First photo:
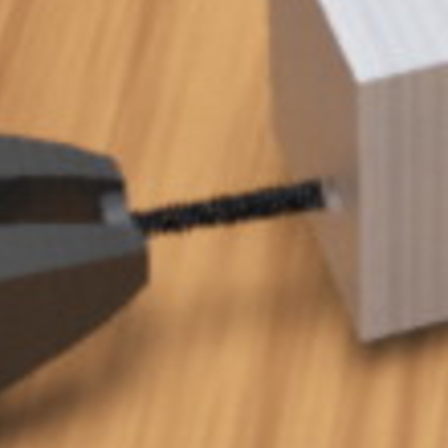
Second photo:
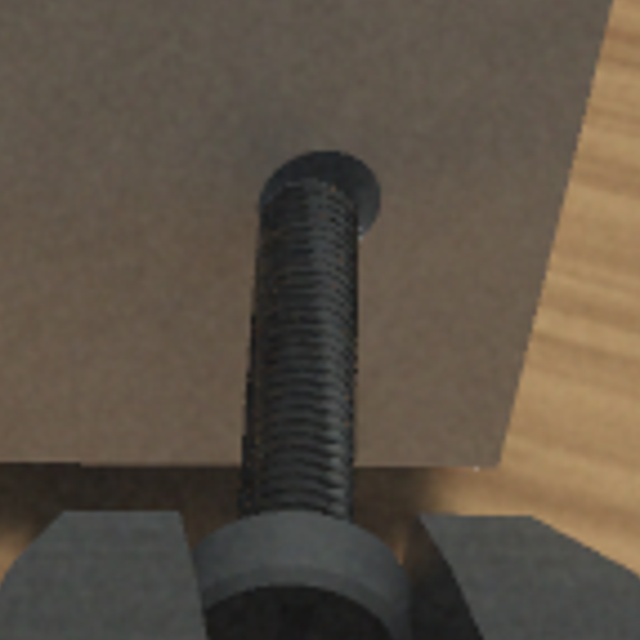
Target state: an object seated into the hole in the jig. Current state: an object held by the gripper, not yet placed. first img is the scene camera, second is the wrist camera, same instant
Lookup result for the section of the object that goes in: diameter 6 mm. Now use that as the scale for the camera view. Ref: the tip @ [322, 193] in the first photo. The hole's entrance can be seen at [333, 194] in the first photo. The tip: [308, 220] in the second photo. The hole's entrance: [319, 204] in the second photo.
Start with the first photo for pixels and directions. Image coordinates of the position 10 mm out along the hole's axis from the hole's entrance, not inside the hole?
[275, 209]
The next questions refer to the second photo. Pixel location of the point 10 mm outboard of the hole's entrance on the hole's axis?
[336, 303]
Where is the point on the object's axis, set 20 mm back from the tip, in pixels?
[298, 437]
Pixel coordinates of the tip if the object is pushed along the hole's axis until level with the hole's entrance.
[306, 205]
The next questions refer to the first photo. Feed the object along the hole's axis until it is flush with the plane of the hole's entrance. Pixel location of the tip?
[332, 191]
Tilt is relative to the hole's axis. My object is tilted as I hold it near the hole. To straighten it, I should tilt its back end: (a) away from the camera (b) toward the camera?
b
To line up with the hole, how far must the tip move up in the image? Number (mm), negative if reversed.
-0.5
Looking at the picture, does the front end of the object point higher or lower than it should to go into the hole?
lower
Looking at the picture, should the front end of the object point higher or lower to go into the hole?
higher
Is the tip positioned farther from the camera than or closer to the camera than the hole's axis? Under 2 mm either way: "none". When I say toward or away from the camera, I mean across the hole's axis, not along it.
none
